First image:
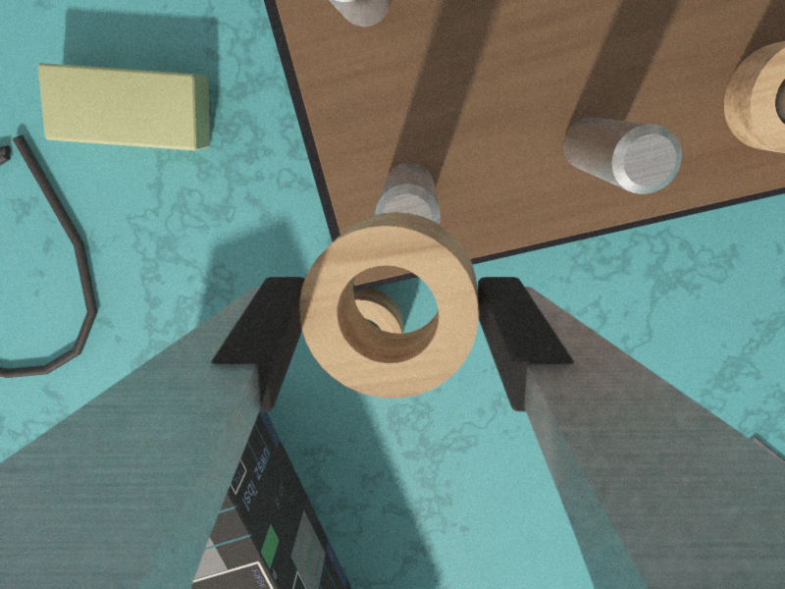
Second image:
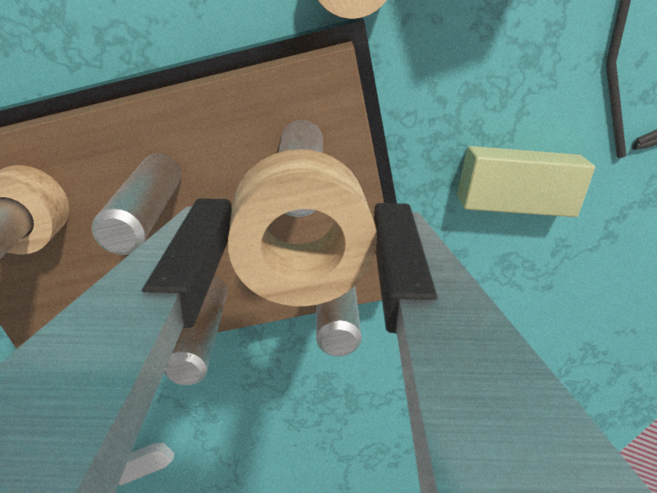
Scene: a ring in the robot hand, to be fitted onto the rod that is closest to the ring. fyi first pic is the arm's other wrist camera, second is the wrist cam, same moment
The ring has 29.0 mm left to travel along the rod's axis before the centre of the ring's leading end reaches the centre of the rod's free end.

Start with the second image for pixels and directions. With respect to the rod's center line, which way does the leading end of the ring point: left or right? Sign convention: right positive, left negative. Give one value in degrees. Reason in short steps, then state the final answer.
Leading end at [299, 211]
10 mm back along its center line: [302, 233]
If it were straight, that would be at [298, 232]
The difference has a component of 3.9 px right
At about 4.66 px/mm, that's 3.9 / 4.66 = 0.8 mm
Its rear end leans asin(0.8 / 10) = 5° that way, so its leading end points left
Answer: -5
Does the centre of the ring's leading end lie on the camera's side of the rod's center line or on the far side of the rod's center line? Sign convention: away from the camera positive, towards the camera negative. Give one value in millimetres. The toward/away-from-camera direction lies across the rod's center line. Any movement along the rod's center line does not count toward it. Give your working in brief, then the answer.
Leading end at [299, 211], rod at [297, 195]
Gap along the axis ≈ 29.0 mm
Pushed straight on, it lands at [302, 167]
Its miss has a component of 28.5 px towards the camera
Scale that way ≈ 3.28 px/mm
Offset = 28.5 / 3.28 = 8.7 mm
Answer: -8.7
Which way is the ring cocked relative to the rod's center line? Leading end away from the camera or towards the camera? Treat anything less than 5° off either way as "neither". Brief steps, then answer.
If it were straight, the ring would be seen about 26° from end-on
It's seen about 27° from end-on
Its rear end leans 27 - 26 = 1° away from the camera, so its leading end points towards the camera
Answer: neither
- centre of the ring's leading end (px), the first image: [397, 290]
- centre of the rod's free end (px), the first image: [407, 218]
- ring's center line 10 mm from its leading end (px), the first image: [391, 305]
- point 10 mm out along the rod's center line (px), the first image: [406, 227]
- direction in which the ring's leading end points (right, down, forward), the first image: [0.12, -0.27, 0.95]
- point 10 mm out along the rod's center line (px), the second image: [296, 210]
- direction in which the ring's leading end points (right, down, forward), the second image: [-0.10, -0.51, 0.85]
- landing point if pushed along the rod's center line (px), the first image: [401, 254]
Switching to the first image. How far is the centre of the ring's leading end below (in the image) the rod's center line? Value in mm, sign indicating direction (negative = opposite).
8.6
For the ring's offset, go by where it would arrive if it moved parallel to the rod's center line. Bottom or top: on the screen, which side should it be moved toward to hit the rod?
top
